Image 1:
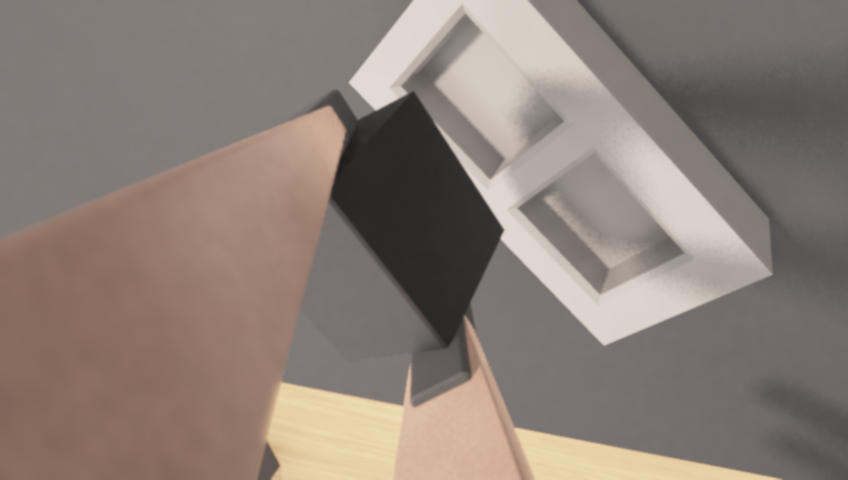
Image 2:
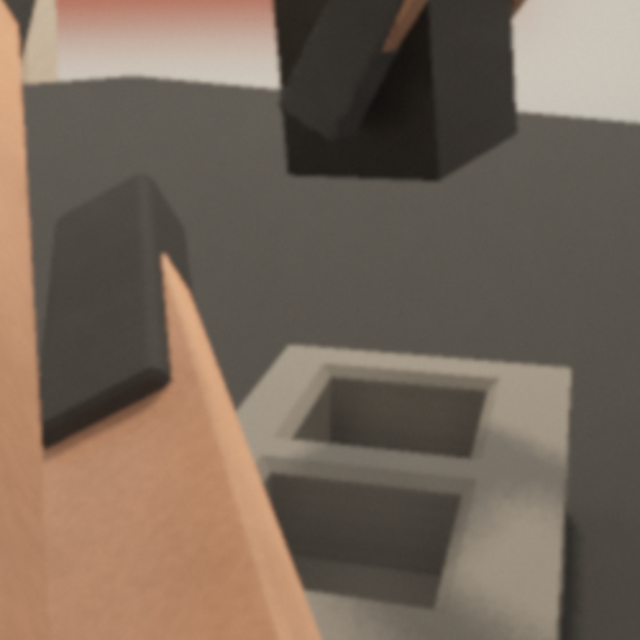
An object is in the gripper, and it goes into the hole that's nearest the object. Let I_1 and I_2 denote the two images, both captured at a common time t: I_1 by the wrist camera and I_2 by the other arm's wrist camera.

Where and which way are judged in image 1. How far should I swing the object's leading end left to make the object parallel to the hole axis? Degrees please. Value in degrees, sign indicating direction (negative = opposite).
-1
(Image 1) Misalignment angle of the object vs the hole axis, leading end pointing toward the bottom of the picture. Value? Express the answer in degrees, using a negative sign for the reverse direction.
-6
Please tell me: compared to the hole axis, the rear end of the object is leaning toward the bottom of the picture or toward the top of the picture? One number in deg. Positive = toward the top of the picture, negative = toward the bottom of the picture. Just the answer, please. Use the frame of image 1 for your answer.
-6
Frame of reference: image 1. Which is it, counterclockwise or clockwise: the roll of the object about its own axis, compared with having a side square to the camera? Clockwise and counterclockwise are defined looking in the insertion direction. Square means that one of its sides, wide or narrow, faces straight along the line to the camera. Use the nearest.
Clockwise
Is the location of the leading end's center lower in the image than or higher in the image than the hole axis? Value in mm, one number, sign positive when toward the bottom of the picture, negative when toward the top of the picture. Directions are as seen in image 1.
-0.8
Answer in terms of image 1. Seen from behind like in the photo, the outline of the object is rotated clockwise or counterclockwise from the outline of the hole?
clockwise
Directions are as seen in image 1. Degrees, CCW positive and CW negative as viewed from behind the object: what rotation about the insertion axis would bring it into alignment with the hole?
16°
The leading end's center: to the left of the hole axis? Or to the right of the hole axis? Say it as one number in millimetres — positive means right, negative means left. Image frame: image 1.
2.0
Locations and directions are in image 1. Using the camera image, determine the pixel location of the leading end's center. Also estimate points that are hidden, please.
[414, 181]
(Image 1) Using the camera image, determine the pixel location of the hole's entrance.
[476, 105]
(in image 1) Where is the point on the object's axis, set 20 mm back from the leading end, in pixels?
[374, 238]
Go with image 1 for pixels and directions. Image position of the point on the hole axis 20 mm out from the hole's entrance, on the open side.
[449, 134]
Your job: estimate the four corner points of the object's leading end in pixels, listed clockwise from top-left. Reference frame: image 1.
[329, 137], [414, 92], [502, 227], [414, 252]
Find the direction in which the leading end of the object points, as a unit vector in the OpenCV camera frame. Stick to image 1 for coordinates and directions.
[0.39, -0.62, 0.68]
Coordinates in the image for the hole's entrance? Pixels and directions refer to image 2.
[393, 406]
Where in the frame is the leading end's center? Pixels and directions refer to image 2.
[405, 155]
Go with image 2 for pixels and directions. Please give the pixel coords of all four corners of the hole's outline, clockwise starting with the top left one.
[330, 366], [488, 380], [469, 454], [286, 434]
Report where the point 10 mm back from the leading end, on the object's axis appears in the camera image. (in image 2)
[402, 98]
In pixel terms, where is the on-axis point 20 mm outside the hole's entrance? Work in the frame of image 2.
[394, 298]
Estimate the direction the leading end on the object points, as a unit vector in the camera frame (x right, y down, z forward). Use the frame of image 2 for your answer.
[0.11, 0.97, 0.20]
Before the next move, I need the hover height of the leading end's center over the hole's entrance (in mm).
45.9
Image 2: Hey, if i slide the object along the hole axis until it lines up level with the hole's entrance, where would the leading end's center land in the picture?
[402, 408]
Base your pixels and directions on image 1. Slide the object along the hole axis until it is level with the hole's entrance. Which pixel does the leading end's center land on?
[483, 104]
